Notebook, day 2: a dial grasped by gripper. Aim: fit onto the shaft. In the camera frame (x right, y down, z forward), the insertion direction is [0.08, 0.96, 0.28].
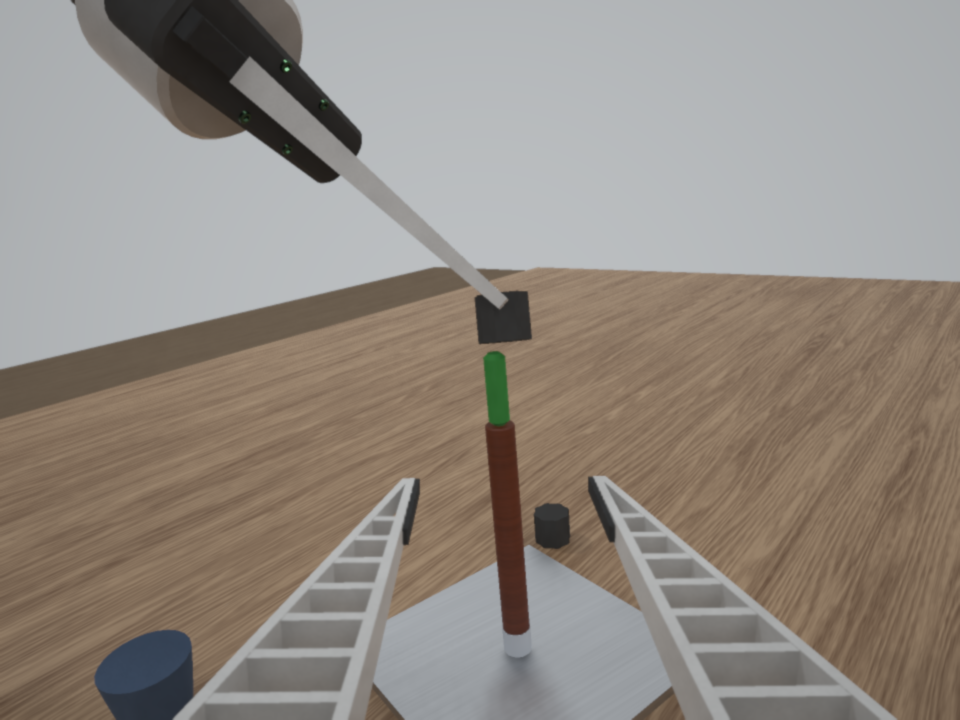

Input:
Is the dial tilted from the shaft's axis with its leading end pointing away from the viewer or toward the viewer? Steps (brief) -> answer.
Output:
If it were straight, the dial would be seen about 75° from end-on
It's seen about 91° from end-on
Its top leans 91 - 75 = 16° away from the viewer, so its leading end points toward the viewer
Answer: toward
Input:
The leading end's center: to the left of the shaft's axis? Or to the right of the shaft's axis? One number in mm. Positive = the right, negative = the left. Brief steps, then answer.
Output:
Leading end at (505, 341), shaft at (493, 352)
Gap along the axis ≈ 4.0 mm
Pushed straight on, it lands at (505, 352)
Its miss has a component of 12.1 px to the right
Scale that way ≈ 2.65 px/mm
Offset = 12.1 / 2.65 = 4.6 mm
Answer: 4.6
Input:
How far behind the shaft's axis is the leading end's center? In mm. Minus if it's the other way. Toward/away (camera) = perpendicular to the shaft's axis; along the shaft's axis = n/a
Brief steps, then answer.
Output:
Leading end at (505, 341), shaft at (493, 352)
Gap along the axis ≈ 4.0 mm
Pushed straight on, it lands at (505, 352)
Its miss has a component of 0.3 px toward the viewer
Scale that way ≈ 0.72 px/mm
Offset = 0.3 / 0.72 = 0.4 mm
Answer: -0.4
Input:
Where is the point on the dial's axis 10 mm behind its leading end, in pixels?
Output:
(502, 315)
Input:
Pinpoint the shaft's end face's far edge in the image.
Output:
(493, 351)
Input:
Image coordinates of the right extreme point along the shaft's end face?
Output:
(500, 352)
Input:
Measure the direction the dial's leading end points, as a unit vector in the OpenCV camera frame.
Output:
[0.09, 1.00, 0.00]
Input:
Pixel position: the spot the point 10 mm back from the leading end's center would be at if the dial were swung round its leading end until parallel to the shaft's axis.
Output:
(503, 315)
